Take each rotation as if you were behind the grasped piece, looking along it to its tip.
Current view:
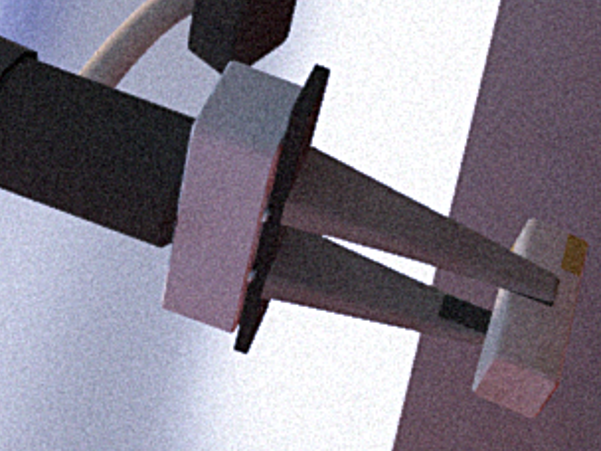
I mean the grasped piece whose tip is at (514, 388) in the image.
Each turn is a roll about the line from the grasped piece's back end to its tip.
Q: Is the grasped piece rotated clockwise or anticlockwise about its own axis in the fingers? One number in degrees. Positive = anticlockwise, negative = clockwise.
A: 5
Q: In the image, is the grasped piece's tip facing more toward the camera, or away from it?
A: Toward
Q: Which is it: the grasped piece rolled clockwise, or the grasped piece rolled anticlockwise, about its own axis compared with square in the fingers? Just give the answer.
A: Anticlockwise
